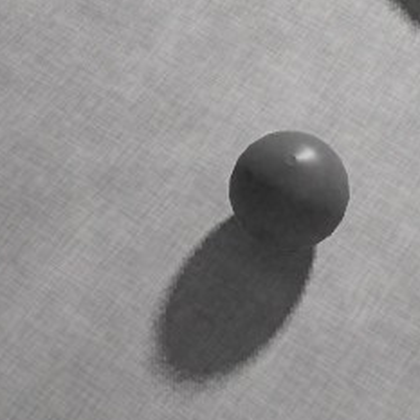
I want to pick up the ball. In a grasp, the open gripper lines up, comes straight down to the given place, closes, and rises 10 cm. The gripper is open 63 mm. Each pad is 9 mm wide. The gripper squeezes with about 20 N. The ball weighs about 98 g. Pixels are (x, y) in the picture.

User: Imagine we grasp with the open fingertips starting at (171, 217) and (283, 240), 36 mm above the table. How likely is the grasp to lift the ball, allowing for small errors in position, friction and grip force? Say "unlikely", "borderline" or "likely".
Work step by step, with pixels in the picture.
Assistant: Way in: a finger hits the ball at (285, 219).
Answer: unlikely
